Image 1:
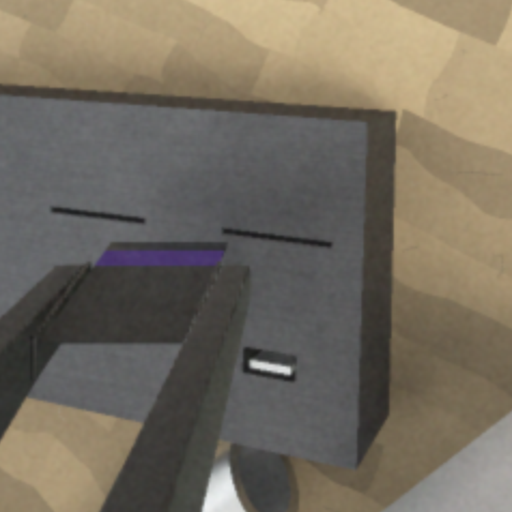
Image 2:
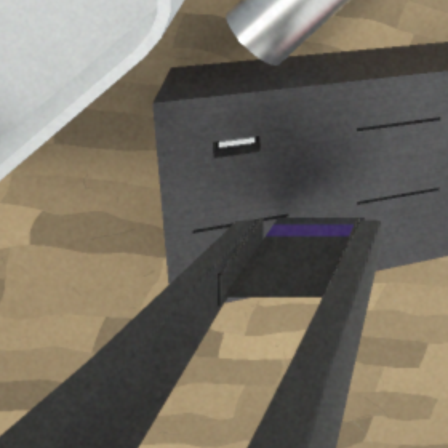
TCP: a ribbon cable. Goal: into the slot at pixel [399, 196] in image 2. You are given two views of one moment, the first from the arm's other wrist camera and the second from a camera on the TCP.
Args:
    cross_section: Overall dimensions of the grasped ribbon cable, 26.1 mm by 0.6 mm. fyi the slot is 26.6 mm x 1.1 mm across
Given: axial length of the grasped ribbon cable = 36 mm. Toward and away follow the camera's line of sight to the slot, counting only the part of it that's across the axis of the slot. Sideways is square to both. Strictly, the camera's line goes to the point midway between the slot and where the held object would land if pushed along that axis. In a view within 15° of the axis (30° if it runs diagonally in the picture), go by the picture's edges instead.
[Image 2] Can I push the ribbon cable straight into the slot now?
Not yet. Swing the ribbon cable's tail end 15.9° to the right and 13.6° away from the viewer, pivoting on its leading end. Move the ribbon cable 24.2 mm to the right and 5.0 mm away from the viewer. Then push it straight in.
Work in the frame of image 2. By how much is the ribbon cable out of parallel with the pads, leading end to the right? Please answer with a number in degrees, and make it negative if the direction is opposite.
0.0
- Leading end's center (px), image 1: (169, 243)
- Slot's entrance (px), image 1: (96, 215)
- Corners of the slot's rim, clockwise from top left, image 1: (52, 207), (143, 218), (143, 223), (51, 211)
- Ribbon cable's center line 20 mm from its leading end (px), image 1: (141, 293)
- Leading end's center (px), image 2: (321, 218)
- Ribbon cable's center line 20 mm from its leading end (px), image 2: (300, 257)
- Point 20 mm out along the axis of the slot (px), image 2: (410, 240)
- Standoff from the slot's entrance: 6.4 mm
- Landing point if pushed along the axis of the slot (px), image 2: (320, 204)
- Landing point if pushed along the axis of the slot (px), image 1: (185, 235)
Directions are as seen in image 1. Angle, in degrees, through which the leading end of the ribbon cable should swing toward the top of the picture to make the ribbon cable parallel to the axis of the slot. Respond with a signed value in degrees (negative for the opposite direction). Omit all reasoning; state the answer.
-17.3
